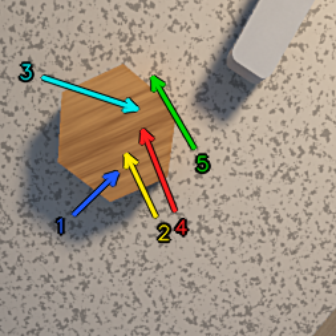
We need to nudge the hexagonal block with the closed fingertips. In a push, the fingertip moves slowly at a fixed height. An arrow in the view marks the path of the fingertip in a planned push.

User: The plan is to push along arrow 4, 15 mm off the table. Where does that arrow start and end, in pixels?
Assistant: From [174, 210] to [143, 131]

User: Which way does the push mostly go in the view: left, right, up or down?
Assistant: up

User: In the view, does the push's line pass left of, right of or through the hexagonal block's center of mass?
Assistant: Right of it

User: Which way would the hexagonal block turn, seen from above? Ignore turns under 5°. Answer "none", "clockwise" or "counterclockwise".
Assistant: counterclockwise
